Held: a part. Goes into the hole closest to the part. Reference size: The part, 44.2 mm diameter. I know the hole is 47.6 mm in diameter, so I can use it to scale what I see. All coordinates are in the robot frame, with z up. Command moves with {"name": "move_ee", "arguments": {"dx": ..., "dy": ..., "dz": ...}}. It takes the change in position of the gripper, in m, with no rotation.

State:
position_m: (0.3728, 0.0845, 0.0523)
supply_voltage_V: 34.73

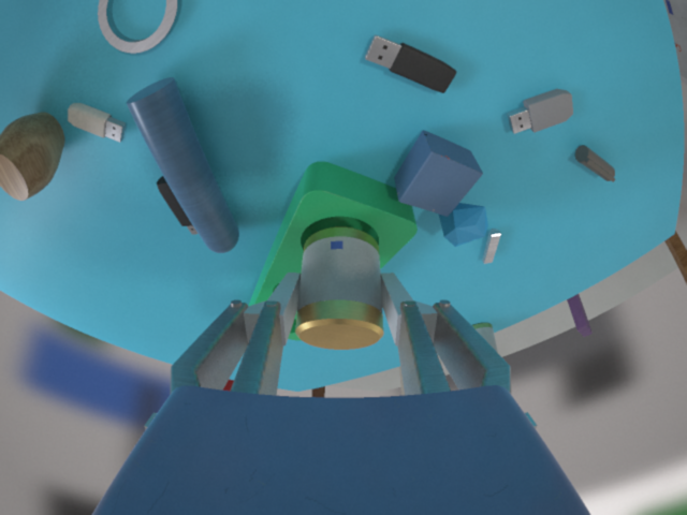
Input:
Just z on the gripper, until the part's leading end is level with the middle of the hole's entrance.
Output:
{"name": "move_ee", "arguments": {"dx": 0.0000, "dy": 0.0000, "dz": -0.0047}}
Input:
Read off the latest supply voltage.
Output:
34.73 V
